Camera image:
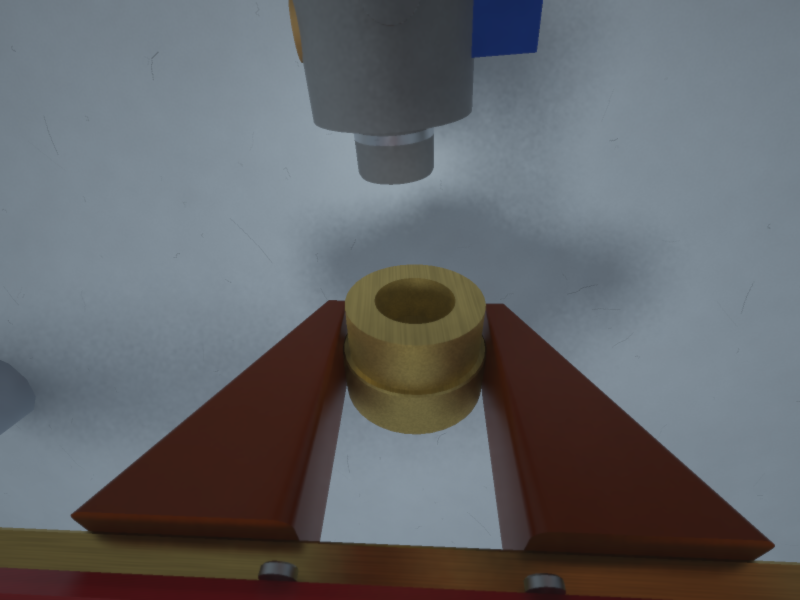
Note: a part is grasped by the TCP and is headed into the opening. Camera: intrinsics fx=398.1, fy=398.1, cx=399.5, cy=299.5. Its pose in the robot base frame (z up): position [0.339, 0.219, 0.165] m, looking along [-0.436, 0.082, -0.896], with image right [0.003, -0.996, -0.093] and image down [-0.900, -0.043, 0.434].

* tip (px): [396, 171]
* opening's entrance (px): [414, 299]
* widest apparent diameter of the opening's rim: 81 px
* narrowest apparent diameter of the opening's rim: 46 px
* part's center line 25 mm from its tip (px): [386, 18]
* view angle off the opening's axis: 55°
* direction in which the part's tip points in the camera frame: [0.06, 0.80, 0.59]
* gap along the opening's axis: 24 mm
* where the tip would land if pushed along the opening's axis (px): [398, 273]

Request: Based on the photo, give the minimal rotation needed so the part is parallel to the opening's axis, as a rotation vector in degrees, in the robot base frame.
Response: [0, 2, -3]

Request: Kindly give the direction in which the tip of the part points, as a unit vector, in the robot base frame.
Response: [-0.98, -0.05, -0.19]

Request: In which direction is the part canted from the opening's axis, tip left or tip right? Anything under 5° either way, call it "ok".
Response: ok

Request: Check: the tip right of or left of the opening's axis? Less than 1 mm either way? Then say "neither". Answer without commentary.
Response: left

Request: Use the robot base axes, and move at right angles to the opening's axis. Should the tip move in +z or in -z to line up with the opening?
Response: +z

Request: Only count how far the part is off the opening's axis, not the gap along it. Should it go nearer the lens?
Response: Yes

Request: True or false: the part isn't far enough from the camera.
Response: False

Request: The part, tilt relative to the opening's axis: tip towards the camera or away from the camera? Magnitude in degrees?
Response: away, 2°
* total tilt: 3°
